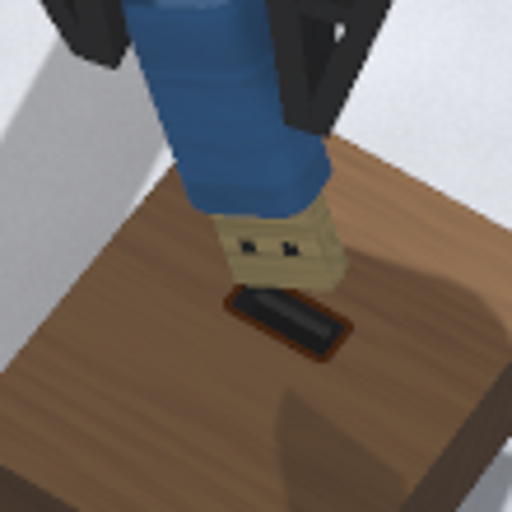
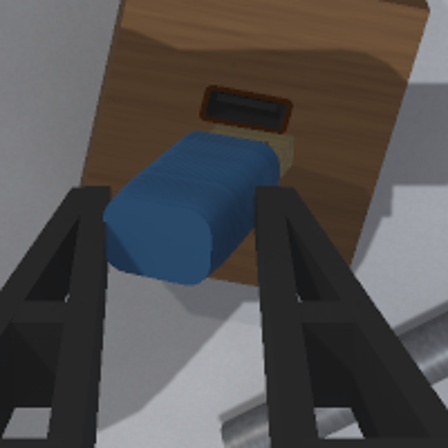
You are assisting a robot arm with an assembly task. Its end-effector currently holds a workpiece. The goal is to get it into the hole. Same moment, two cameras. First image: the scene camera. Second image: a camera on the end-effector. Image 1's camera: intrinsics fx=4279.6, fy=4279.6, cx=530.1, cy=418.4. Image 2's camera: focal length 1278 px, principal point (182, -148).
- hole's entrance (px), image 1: (288, 315)
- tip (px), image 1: (292, 276)
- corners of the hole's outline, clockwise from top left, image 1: (254, 274), (346, 326), (322, 358), (229, 305)
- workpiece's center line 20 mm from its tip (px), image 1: (241, 128)
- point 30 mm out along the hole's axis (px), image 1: (279, 166)
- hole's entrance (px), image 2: (246, 110)
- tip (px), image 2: (255, 144)
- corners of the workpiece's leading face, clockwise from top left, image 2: (217, 123), (294, 135), (293, 165), (216, 152)
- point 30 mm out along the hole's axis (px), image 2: (256, 228)
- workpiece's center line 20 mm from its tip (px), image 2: (209, 188)
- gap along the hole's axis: 9.2 mm
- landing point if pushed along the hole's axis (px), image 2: (251, 111)
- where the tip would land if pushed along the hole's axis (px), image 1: (295, 320)
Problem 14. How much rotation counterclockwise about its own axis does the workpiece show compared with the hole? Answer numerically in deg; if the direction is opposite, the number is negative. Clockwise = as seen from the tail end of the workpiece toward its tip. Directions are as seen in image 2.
12
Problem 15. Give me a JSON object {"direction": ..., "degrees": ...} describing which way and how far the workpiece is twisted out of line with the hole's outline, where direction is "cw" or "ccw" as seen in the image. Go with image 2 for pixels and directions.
{"direction": "ccw", "degrees": 12}
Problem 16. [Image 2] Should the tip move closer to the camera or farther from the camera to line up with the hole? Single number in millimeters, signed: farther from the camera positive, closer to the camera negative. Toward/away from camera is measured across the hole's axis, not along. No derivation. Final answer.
-0.3
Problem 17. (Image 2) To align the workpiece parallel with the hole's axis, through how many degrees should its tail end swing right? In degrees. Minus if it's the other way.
19
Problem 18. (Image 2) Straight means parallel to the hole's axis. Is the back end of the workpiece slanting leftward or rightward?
It slants leftward.
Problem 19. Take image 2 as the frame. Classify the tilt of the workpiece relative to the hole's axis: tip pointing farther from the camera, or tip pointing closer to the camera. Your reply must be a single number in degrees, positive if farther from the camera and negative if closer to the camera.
17
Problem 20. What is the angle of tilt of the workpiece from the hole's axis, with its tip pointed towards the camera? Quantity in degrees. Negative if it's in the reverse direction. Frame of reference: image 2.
-17
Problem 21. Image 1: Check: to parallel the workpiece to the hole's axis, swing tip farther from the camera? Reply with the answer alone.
yes
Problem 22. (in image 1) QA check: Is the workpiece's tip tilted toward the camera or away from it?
The tip is tilted 22° toward the camera.
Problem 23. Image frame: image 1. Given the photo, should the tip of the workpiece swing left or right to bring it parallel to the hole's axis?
left
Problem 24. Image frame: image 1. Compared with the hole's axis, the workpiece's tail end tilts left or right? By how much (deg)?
13 degrees left
